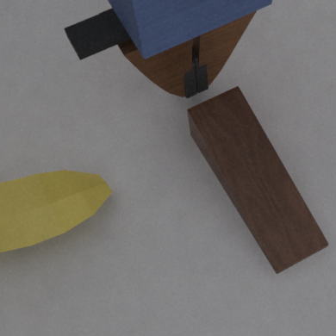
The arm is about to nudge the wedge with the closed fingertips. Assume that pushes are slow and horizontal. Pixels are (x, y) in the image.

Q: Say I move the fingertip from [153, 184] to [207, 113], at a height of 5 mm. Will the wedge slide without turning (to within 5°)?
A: No
